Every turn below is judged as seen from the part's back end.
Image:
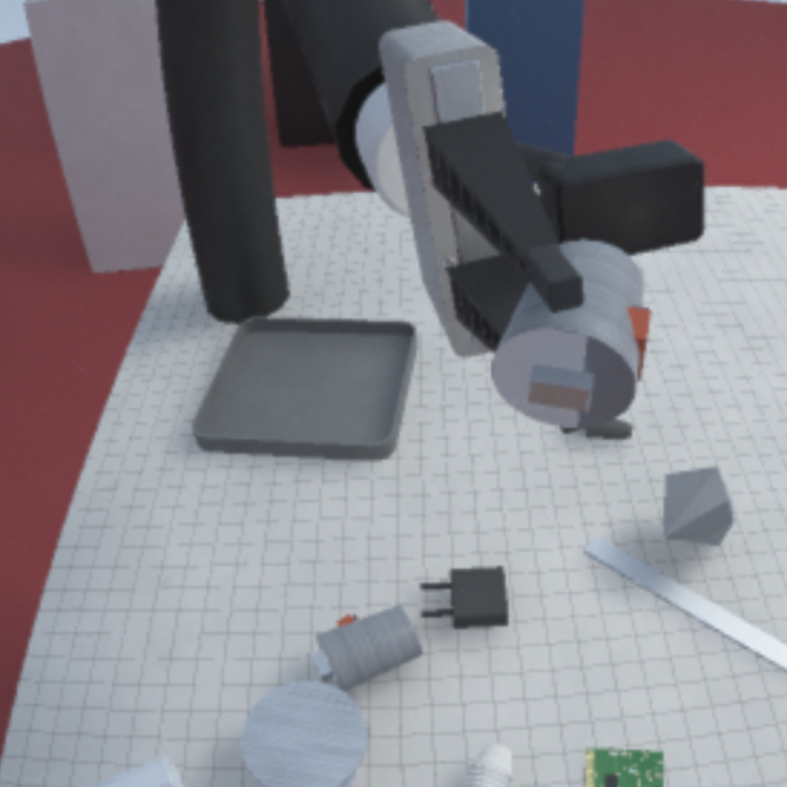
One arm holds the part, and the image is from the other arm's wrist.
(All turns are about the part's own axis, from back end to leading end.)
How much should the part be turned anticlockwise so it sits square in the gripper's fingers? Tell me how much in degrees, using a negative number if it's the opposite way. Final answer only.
-8.4
